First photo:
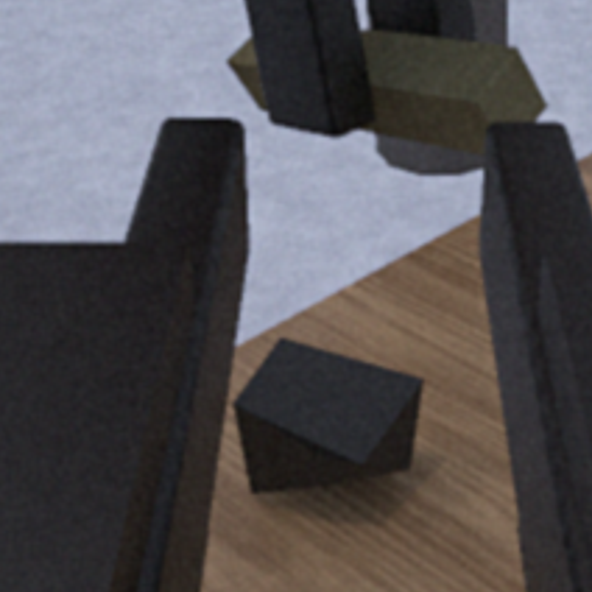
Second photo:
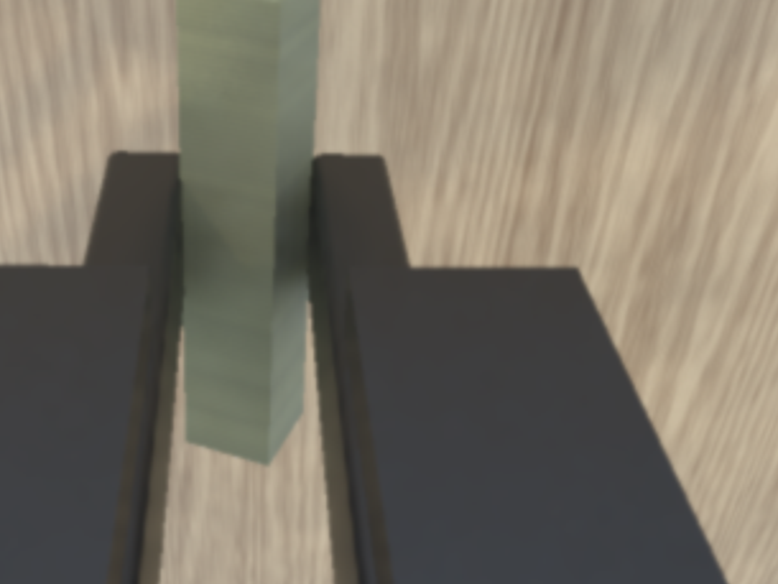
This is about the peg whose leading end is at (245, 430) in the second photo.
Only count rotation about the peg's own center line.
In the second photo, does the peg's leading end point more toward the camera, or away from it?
away
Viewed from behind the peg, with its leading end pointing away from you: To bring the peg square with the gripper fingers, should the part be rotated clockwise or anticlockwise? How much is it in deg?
24 degrees anticlockwise
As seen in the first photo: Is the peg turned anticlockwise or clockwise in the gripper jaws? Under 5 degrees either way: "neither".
anticlockwise
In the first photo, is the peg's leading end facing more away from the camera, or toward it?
toward
